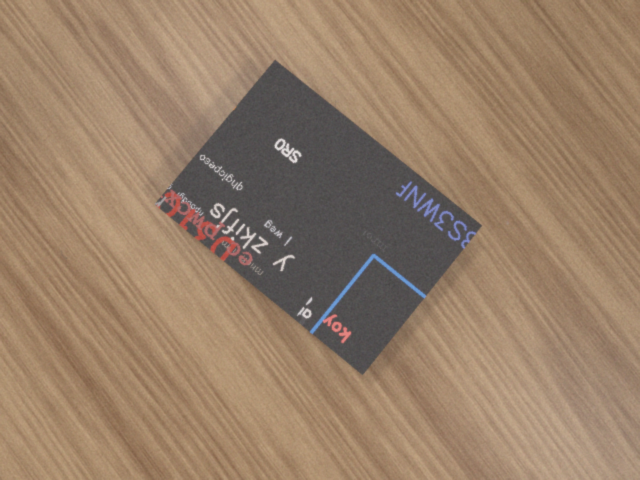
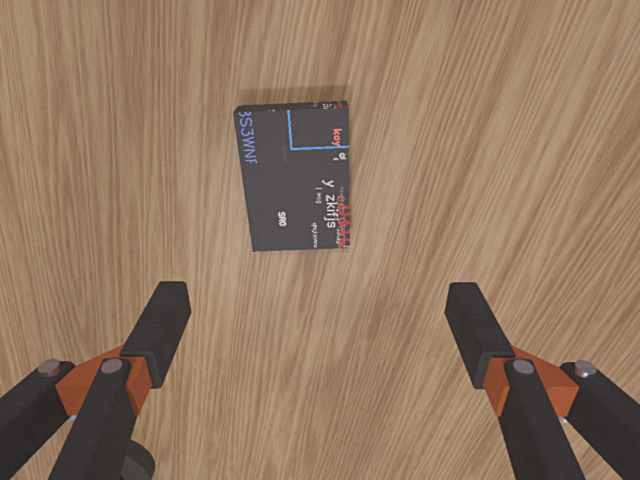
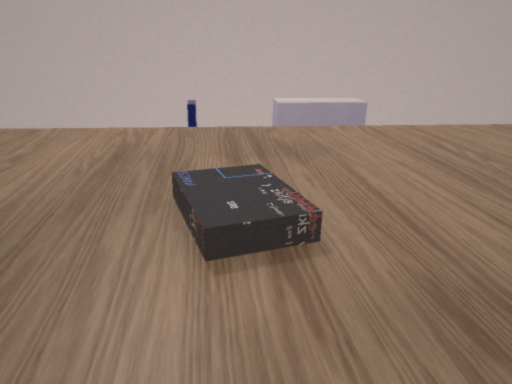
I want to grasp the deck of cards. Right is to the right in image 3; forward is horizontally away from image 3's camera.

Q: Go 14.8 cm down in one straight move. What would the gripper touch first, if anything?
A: The deck of cards
